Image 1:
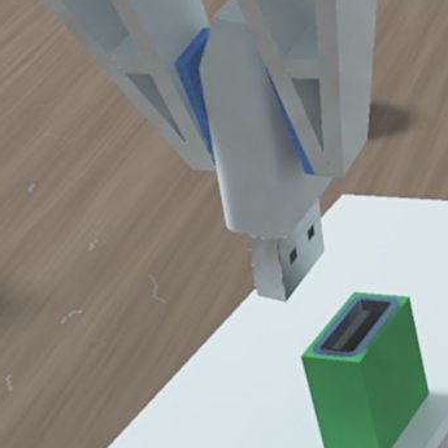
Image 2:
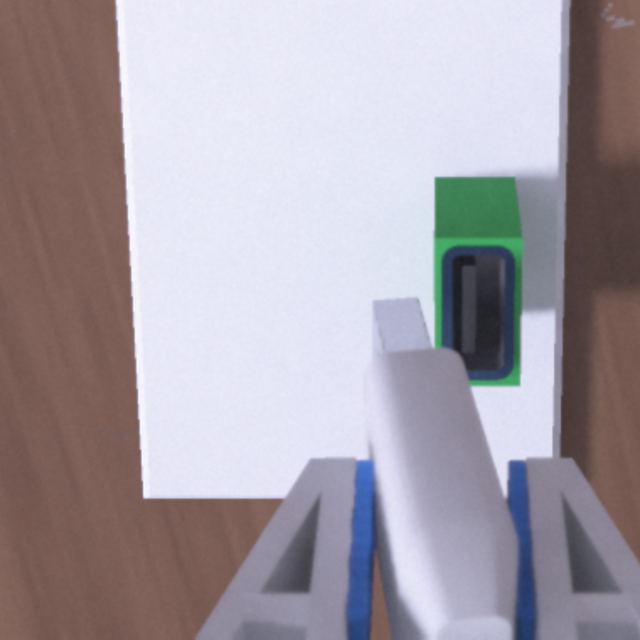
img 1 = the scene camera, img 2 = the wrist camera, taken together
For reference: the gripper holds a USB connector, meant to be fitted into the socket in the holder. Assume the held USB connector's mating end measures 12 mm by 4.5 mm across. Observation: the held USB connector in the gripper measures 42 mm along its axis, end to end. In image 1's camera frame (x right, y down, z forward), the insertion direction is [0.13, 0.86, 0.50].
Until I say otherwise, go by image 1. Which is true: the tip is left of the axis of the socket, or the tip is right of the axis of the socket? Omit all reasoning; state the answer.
left
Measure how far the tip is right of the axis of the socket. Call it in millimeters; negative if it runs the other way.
-6.9
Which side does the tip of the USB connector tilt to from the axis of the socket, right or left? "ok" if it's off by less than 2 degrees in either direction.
left
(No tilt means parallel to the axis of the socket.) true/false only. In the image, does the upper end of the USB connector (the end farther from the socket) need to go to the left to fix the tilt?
true
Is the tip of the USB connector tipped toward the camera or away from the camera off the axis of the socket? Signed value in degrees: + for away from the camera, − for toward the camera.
10
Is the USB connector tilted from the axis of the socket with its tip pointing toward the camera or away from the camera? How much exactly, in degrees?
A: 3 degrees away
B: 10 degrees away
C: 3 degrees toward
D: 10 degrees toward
B
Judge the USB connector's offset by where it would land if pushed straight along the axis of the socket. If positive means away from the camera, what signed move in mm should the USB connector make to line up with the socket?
-4.4 mm
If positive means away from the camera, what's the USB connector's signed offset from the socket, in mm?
+4.4 mm
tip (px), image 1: (291, 273)
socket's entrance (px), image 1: (356, 325)
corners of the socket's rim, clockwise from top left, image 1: (359, 299), (393, 302), (353, 353), (318, 349)
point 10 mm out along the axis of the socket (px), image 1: (342, 262)
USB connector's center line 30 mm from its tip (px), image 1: (264, 85)
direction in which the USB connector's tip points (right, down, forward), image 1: [0.01, 0.78, 0.62]
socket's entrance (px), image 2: (477, 313)
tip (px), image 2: (395, 351)
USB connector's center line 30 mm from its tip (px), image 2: (445, 562)
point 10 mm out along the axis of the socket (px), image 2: (480, 361)
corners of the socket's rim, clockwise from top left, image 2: (452, 255), (504, 255), (503, 370), (451, 370)
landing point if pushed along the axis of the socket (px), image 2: (397, 315)
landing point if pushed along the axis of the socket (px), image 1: (303, 321)
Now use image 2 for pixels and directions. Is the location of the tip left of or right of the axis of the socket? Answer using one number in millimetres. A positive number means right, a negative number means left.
-8.2
